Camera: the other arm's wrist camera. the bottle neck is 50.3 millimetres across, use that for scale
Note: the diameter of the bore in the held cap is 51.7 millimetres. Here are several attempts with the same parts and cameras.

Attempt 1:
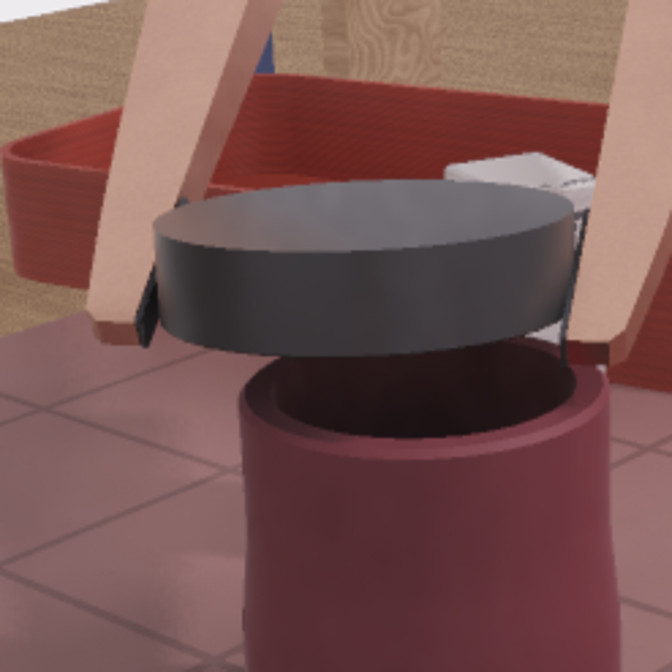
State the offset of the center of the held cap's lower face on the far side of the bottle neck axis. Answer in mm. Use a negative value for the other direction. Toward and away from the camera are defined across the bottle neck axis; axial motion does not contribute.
4.6
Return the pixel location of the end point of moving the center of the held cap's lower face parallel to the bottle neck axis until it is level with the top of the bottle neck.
(370, 374)

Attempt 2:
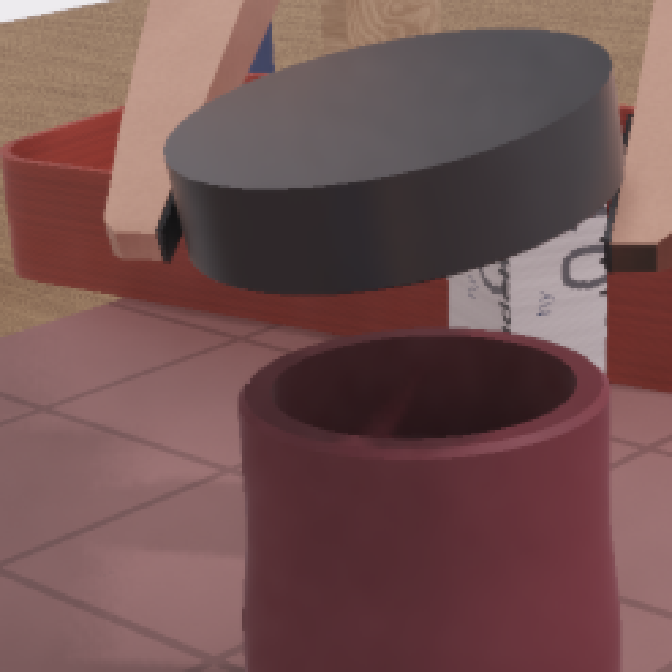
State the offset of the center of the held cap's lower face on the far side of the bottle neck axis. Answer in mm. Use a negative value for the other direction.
-8.1
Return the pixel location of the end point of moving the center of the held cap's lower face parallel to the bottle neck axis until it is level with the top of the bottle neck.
(412, 405)

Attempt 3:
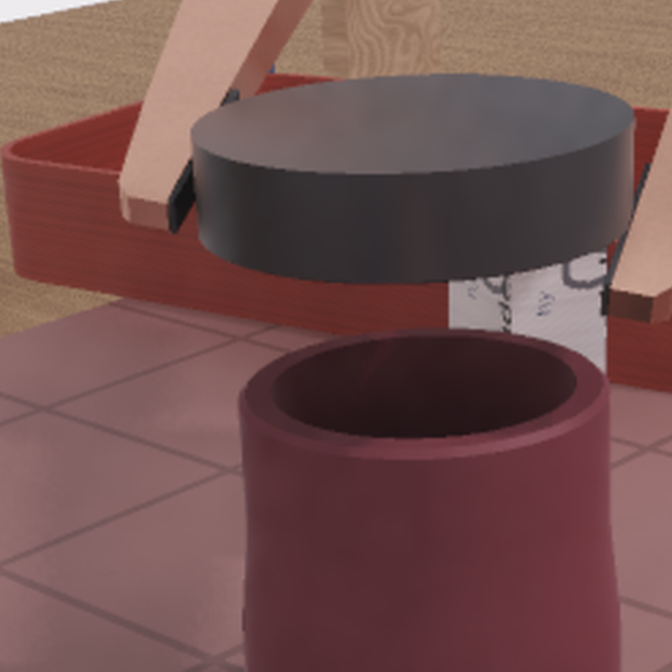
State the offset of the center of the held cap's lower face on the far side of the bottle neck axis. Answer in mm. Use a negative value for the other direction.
-2.6
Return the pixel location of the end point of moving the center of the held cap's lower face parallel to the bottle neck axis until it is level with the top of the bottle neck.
(420, 390)

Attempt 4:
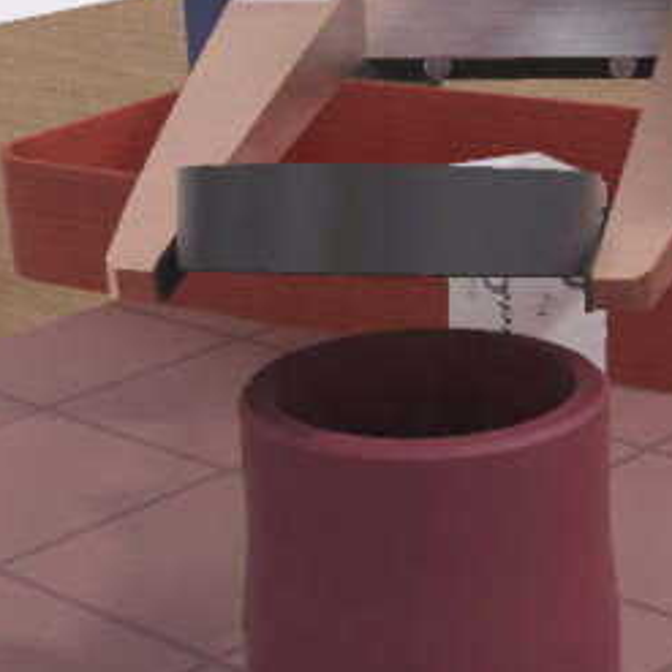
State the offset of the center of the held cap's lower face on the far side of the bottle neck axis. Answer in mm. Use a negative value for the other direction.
3.6
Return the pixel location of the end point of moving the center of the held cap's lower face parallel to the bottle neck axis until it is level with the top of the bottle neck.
(391, 376)

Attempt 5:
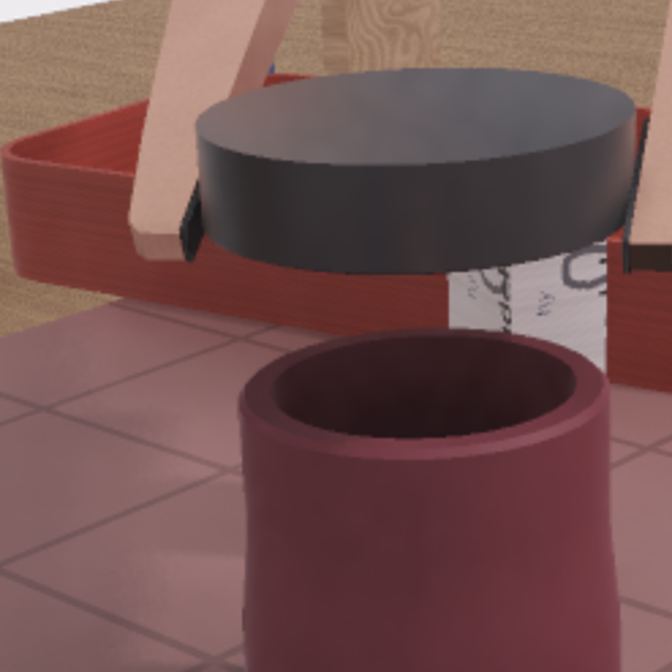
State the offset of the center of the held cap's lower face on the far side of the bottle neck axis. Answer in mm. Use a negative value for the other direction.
0.0
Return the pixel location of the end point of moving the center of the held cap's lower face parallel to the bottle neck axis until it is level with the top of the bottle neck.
(423, 383)

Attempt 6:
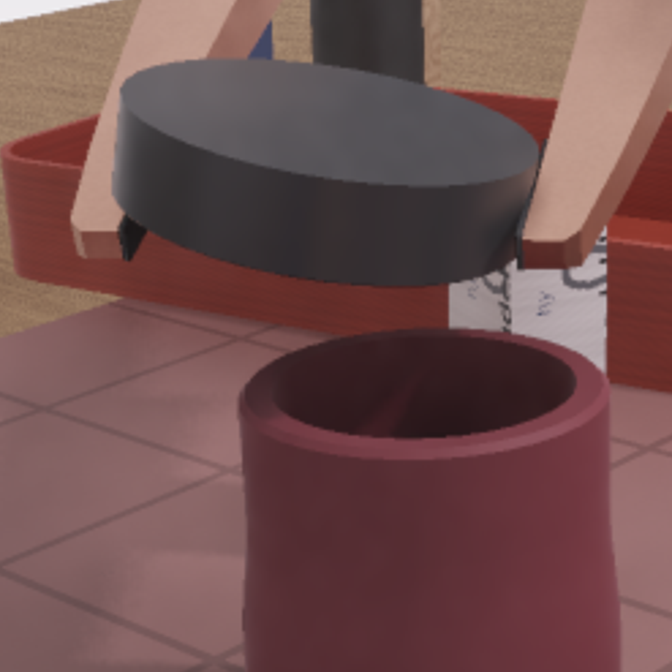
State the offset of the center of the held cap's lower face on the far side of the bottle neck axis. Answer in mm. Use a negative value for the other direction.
11.3
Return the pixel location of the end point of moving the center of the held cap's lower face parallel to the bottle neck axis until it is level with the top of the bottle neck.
(325, 361)

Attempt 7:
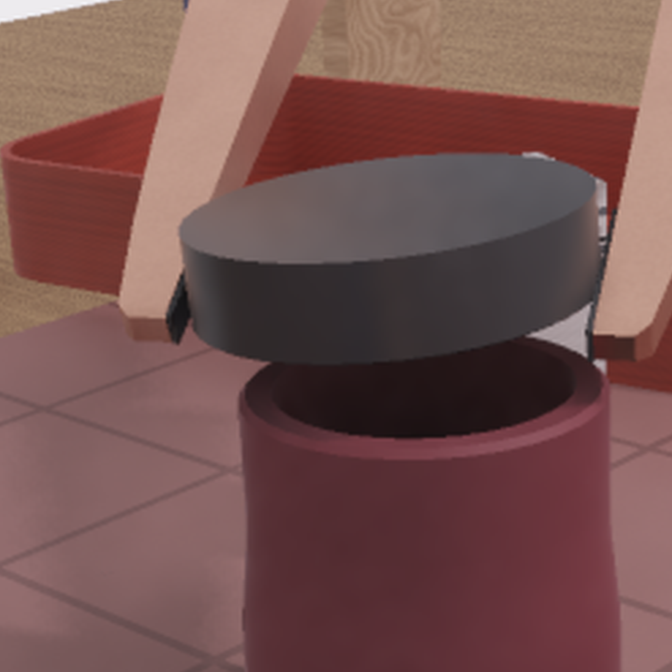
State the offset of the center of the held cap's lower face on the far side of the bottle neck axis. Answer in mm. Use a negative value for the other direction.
6.8
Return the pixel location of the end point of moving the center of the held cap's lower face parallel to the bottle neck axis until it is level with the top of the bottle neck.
(399, 368)

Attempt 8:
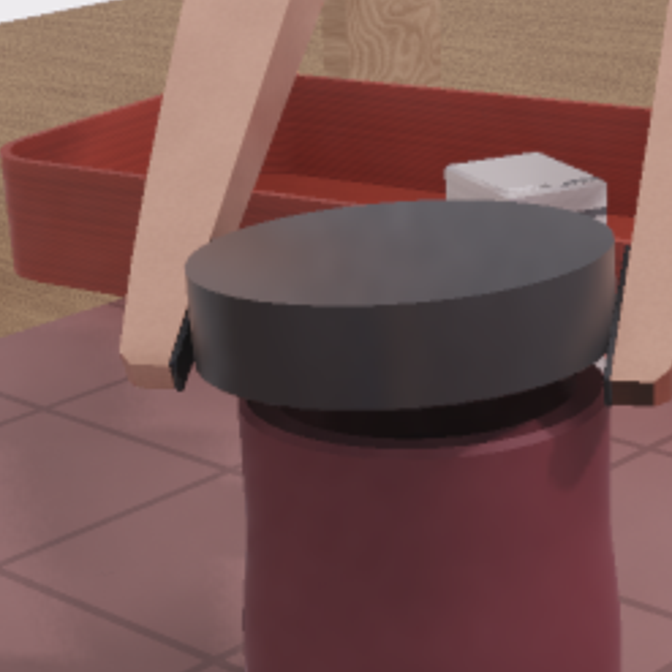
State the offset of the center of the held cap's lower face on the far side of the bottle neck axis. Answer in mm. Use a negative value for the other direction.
-2.1
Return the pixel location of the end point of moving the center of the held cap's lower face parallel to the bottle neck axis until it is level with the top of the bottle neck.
(406, 389)
